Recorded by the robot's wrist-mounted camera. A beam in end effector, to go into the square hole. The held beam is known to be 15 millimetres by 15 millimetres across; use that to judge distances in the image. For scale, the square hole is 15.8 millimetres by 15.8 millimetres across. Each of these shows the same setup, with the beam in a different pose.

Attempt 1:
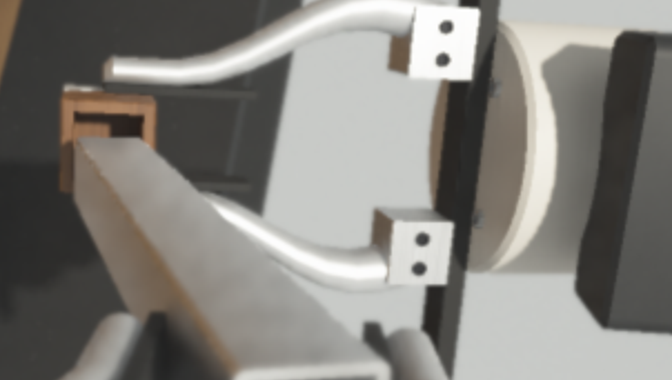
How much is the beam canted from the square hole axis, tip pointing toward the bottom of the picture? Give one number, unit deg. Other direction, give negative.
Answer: 0

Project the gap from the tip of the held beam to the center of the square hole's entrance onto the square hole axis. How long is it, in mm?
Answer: Can't tell exactly when looking along the axis: about 0 to 11 mm. A side view would settle it.

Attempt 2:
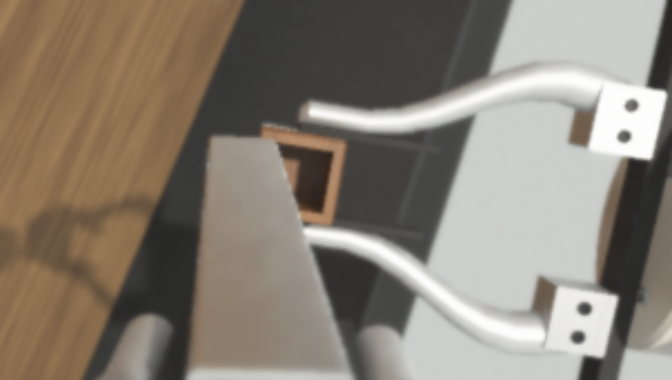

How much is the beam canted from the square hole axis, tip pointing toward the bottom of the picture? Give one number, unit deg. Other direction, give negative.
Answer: -6

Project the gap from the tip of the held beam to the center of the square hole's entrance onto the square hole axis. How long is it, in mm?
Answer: Can't tell exactly when looking along the axis: about 0 to 25 mm. A side view would settle it.

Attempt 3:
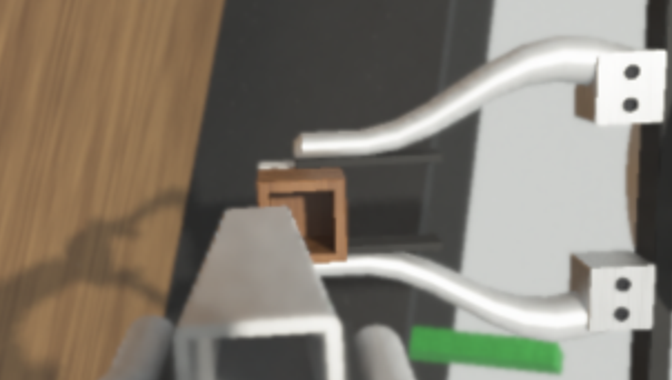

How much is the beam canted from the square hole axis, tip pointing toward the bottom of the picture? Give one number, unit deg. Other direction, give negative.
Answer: +7

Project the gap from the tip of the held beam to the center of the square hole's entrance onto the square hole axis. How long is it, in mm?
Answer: Can't tell exactly when looking along the axis: about 0 to 17 mm. A side view would settle it.

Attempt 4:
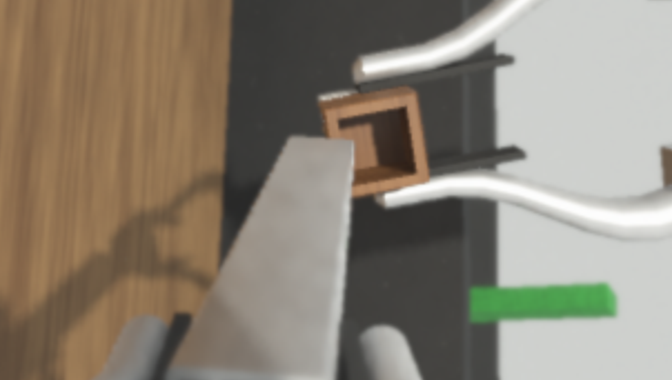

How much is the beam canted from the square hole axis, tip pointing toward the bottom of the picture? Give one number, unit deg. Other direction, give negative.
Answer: -1

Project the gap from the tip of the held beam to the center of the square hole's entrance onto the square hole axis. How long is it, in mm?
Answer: Can't tell exactly when looking along the axis: about 0 to 7 mm. A side view would settle it.
